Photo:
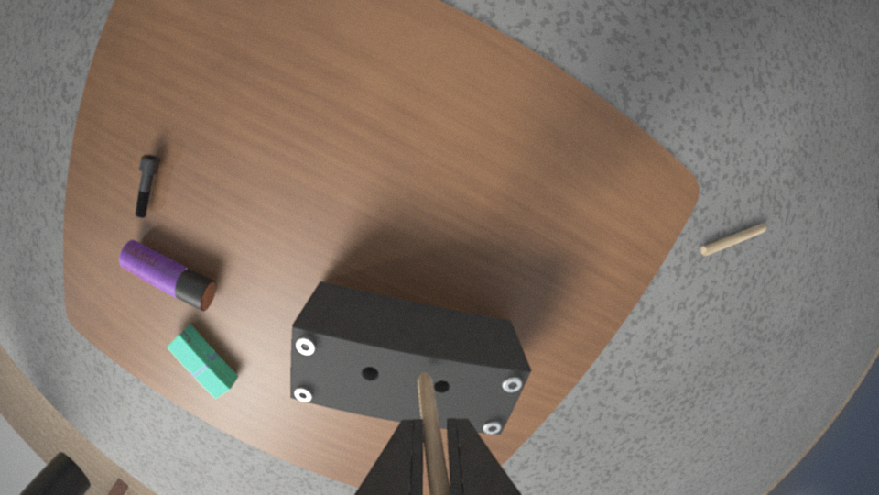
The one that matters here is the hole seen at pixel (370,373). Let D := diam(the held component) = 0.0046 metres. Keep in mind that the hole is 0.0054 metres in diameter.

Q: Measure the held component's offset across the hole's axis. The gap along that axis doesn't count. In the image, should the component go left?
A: Yes
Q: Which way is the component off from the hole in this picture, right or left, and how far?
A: Right, 17.2 mm
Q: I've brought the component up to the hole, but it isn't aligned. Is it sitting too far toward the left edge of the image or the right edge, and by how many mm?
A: The right edge, 17.2 mm
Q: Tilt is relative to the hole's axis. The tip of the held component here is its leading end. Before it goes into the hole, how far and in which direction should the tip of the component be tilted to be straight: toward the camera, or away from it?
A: 3° toward the camera
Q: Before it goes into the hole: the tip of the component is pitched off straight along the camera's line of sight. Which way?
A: Away from the lens
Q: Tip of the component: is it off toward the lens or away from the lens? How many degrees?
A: Away from the lens, 3°
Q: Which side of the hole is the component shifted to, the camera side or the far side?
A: The camera side, 4.6 mm.
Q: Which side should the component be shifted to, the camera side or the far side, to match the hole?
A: The far side, 4.6 mm.
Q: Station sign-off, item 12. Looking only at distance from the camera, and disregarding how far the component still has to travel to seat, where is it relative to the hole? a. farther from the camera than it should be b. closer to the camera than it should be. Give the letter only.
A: b
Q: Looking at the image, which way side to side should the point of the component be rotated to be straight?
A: Right
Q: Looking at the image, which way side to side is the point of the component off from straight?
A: Left
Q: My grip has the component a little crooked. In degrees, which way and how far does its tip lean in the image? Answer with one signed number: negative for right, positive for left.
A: 4°
